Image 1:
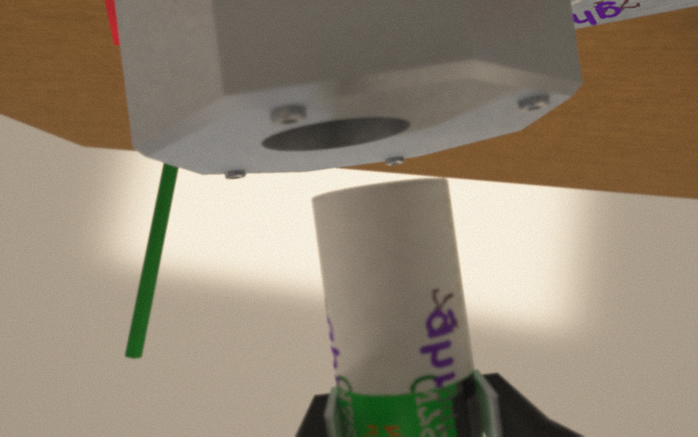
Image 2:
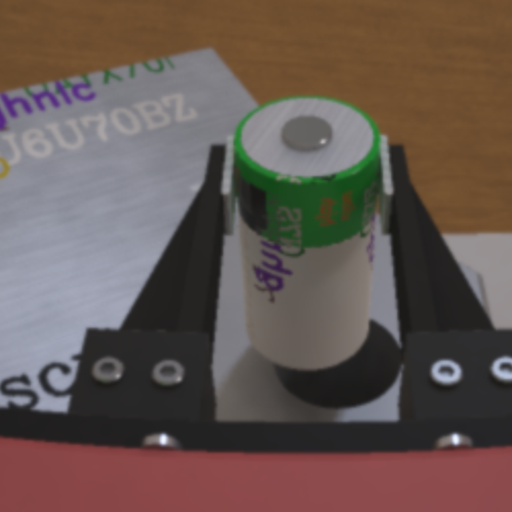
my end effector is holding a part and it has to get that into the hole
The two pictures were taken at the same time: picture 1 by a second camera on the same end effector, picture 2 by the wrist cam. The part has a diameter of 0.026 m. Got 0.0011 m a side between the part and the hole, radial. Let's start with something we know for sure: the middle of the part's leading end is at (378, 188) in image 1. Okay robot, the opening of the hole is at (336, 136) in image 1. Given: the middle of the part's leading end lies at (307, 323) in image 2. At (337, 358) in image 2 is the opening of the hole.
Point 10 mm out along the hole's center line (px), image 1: (343, 188)
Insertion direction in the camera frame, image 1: [-0.13, -0.99, 0.03]
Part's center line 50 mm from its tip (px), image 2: (307, 135)
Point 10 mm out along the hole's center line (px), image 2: (338, 328)
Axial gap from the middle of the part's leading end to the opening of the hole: 10.8 mm
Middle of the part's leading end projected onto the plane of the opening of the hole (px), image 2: (307, 355)
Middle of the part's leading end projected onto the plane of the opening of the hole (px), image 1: (371, 131)
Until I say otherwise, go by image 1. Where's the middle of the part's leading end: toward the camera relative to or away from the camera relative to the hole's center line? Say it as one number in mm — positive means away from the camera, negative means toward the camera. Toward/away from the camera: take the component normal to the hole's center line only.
+0.7
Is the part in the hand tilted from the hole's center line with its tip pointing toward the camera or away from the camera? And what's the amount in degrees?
0.0 deg
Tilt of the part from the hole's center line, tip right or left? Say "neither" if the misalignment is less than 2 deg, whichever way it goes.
neither
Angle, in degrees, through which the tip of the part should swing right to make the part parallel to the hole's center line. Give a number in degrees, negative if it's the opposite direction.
0.0
